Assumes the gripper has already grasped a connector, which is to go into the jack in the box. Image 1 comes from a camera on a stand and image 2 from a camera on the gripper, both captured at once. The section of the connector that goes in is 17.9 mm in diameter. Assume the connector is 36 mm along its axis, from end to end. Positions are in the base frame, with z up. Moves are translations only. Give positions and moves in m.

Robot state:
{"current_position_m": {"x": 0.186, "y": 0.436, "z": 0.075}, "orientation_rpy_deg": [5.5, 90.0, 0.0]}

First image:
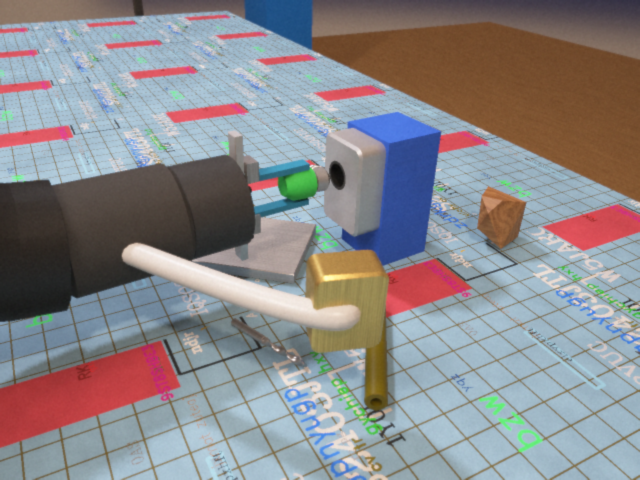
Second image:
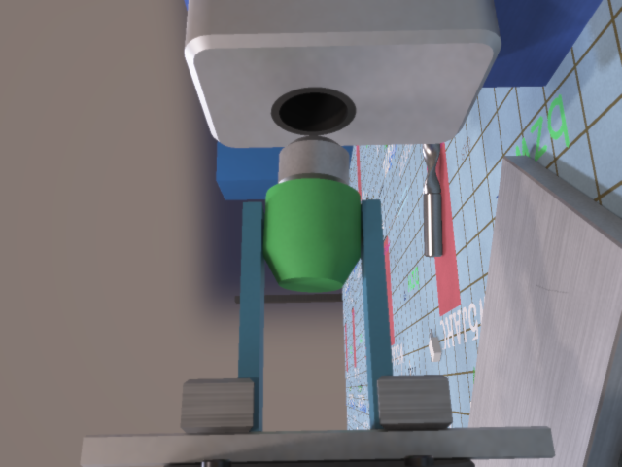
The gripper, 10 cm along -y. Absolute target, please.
{"x": 0.186, "y": 0.336, "z": 0.075}
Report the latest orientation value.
[5.5, 90.0, 0.0]
